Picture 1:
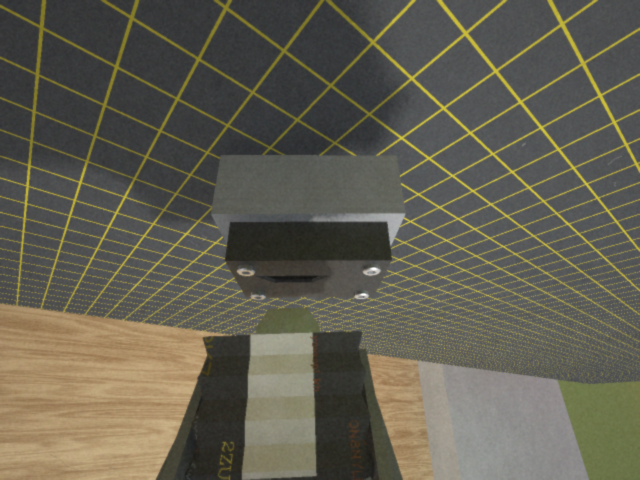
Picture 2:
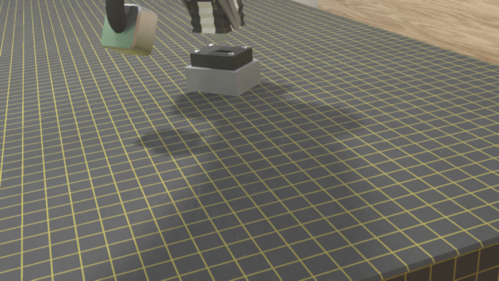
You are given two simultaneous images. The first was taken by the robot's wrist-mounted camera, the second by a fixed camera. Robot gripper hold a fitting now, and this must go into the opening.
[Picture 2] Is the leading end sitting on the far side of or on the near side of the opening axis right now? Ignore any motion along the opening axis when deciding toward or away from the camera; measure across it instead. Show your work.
Picture 2: leading end at (220,40), opening at (224,51)
Picture 1: leading end at (288,309), opening at (293,279)
Let g be the gap along the axis, d the offset away from picture 2's camera, and s the offset to the right in picture 2
s ≈ -2.8 mm
In picture 2 it looks 10.4 mm out along the axis: 0.97 g + 0.25 d = 10.4
In picture 1 it looks -1.2 mm across the axis (right is positive): 0.62 d - 0.79 s = -1.2
Solving: g = 12.1 mm, d = -5.5 mm
=> Near side
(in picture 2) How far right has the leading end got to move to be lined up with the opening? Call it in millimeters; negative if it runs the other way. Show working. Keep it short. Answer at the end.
Leading end at (220,40), opening at (224,51)
Gap along the axis ≈ 12.1 mm
Pushed straight in, it lands at (221,52)
Its miss has a component of 2.9 px left
Scale that way ≈ 1.03 px/mm
Offset = 2.9 / 1.03 = 2.8 mm
=> 2.8
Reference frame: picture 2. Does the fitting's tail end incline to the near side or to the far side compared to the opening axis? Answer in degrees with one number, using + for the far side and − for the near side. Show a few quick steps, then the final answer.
If it were straight, the fitting would be seen about 77° from end-on
It's seen about 77° from end-on
Its tail end leans 77 - 77 = 0°
=> 0
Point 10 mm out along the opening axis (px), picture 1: (292,308)
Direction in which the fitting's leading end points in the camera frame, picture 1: [-0.04, -0.87, 0.48]
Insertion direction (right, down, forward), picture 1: [-0.01, -0.89, 0.46]
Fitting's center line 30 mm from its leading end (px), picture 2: (216,9)
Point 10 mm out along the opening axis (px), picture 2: (223,41)
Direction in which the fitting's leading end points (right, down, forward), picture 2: [0.11, 0.91, 0.40]
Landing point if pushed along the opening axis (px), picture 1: (289,272)
